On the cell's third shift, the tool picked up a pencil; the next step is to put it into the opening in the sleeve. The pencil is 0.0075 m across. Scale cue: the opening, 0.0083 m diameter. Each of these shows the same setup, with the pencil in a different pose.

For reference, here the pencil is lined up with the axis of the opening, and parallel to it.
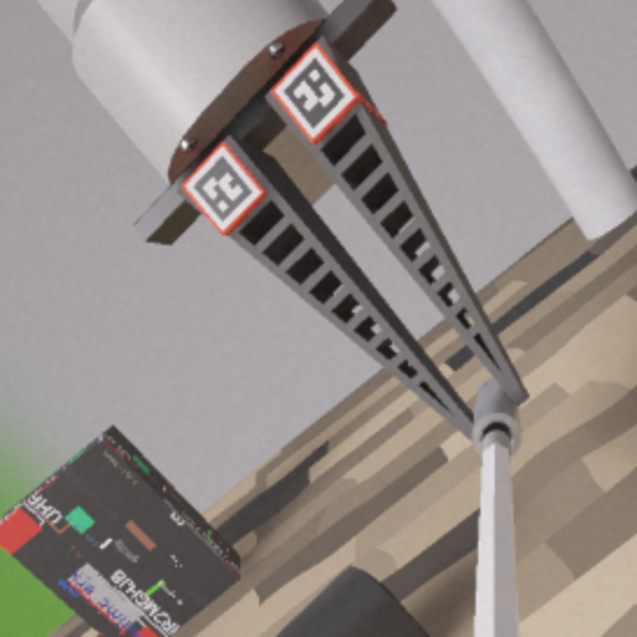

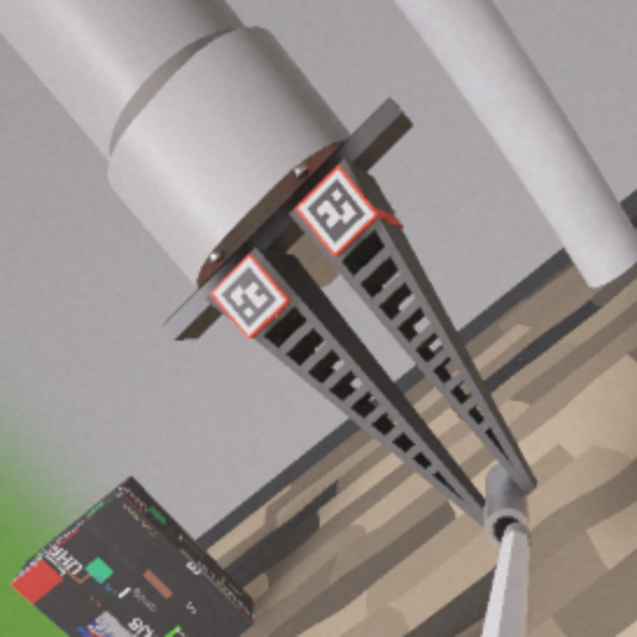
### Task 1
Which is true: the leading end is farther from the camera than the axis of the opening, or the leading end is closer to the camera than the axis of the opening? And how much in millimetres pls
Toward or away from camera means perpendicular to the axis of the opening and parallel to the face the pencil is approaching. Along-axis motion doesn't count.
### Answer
closer, 3 mm
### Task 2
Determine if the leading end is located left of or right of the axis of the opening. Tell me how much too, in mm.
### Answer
right, 3 mm
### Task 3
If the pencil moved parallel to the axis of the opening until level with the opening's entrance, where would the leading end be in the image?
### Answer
[516, 520]

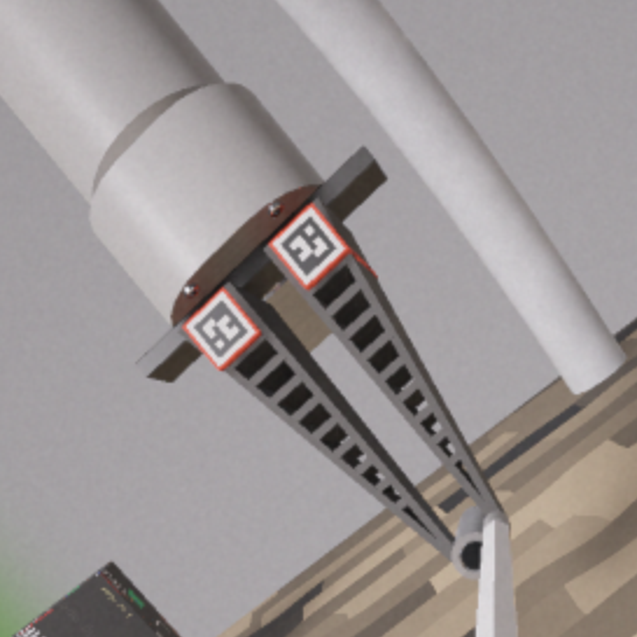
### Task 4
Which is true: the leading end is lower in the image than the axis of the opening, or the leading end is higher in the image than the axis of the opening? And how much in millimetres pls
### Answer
higher, 9 mm
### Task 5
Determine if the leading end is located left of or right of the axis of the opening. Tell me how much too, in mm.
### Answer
right, 6 mm
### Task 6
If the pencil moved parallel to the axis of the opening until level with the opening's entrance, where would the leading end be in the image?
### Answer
[497, 523]

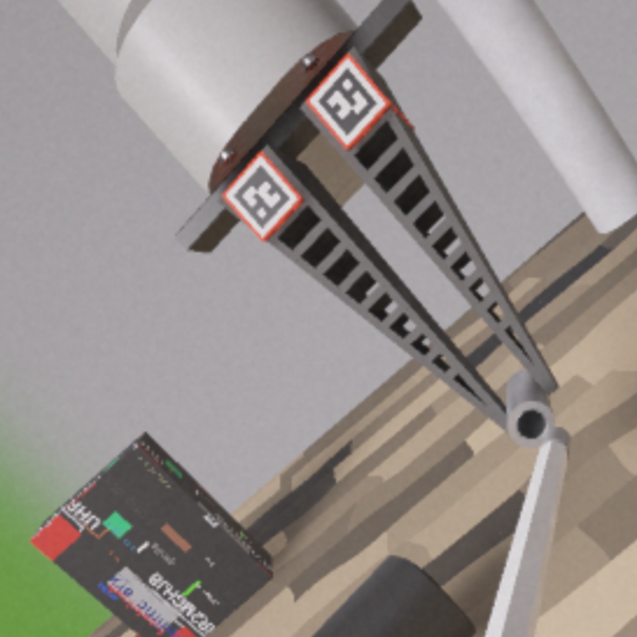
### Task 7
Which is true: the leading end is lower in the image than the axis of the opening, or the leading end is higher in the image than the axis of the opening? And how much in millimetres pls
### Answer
higher, 1 mm
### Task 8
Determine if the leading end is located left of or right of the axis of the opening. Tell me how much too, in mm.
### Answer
right, 6 mm
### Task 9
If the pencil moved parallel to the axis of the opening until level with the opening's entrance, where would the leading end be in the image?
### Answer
[553, 422]

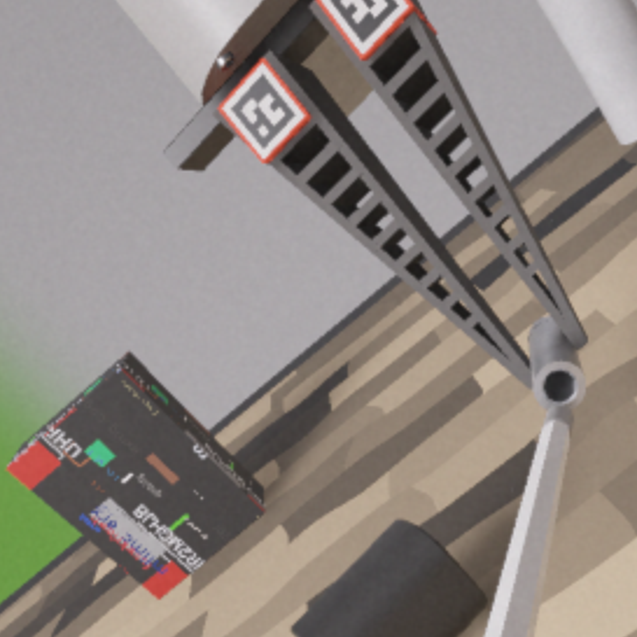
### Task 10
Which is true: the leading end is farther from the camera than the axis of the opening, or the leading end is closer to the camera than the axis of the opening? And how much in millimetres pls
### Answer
farther, 8 mm
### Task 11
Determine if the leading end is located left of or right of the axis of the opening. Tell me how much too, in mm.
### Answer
left, 1 mm
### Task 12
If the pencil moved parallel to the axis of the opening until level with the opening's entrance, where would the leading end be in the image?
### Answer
[559, 417]

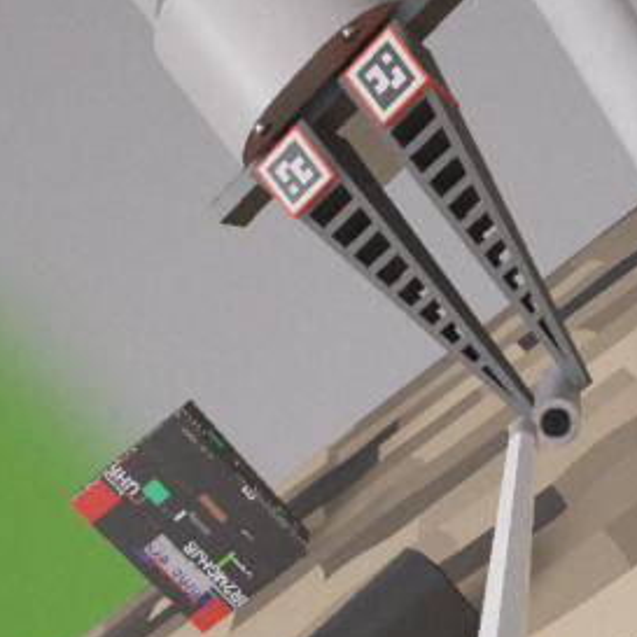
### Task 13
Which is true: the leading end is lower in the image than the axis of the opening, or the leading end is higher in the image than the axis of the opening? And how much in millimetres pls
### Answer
0 mm
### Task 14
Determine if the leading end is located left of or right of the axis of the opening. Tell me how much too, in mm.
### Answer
left, 8 mm
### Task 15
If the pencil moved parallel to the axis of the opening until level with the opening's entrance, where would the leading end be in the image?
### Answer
[526, 422]

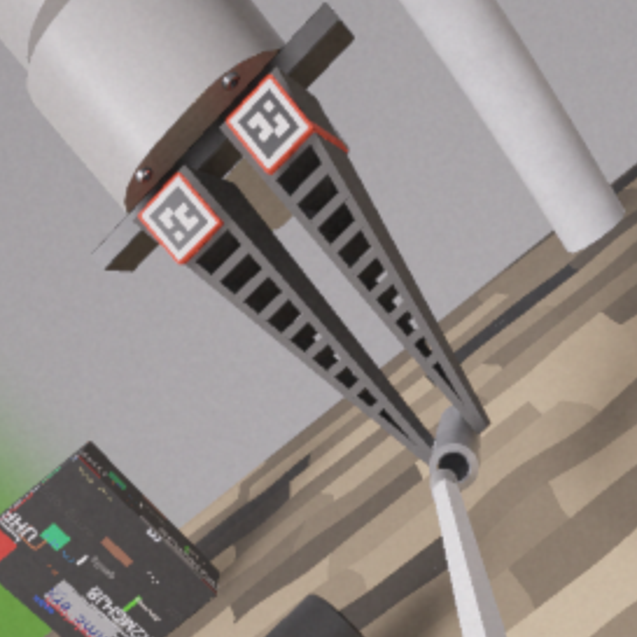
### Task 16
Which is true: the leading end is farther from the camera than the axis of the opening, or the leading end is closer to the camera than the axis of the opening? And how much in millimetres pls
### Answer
farther, 3 mm
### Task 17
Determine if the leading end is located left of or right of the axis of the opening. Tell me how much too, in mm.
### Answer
left, 2 mm
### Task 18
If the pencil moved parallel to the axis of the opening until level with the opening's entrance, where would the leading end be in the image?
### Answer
[443, 478]

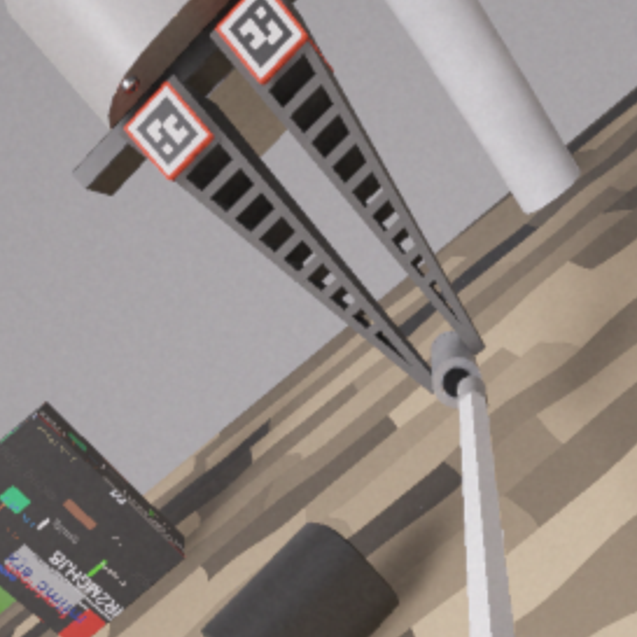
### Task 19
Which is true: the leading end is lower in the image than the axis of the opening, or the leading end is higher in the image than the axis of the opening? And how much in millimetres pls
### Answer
higher, 1 mm
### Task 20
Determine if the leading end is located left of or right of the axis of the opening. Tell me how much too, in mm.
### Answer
right, 3 mm
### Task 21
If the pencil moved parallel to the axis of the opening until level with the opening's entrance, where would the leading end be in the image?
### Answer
[469, 380]
